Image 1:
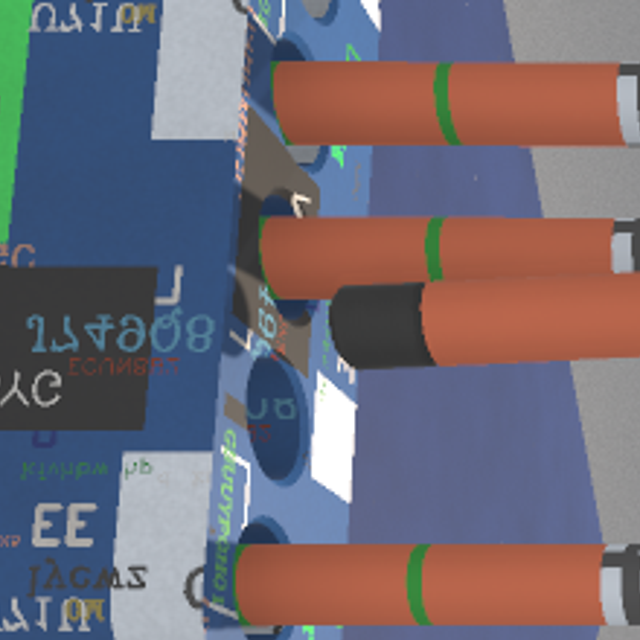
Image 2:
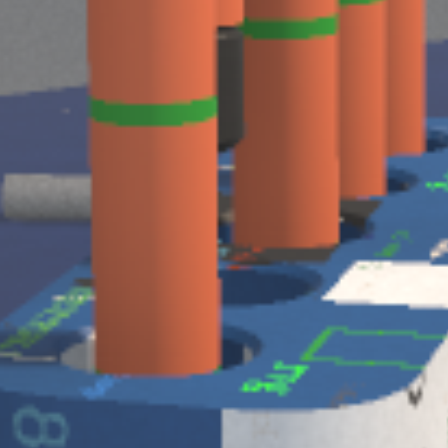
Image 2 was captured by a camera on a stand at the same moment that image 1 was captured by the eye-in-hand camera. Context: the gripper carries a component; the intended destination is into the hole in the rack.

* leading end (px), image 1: (343, 328)
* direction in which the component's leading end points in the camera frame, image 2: [0.02, 0.99, 0.13]
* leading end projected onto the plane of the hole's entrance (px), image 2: (191, 253)
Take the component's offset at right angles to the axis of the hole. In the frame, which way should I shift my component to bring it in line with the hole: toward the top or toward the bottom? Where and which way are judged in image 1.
bottom
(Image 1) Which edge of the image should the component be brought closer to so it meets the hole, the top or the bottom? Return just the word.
bottom
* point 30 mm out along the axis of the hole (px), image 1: (528, 419)
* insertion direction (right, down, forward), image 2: [0.01, 0.98, 0.17]
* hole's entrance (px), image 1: (279, 418)
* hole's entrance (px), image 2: (226, 281)
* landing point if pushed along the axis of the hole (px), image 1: (262, 328)
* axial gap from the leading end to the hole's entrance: 9.5 mm
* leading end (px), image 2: (189, 147)
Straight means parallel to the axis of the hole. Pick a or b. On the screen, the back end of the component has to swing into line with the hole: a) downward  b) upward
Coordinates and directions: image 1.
a
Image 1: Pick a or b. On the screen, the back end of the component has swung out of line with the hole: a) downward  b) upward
b
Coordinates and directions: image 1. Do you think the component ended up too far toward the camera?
Yes
